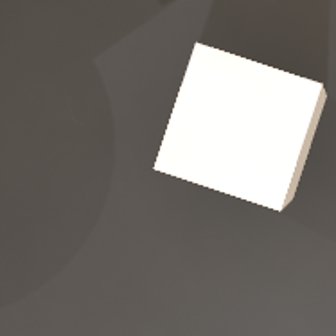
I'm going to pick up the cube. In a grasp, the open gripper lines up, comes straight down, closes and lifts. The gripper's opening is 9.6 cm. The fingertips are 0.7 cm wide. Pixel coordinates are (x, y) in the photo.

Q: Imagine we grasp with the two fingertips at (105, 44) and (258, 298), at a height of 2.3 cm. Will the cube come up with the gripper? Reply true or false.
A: false
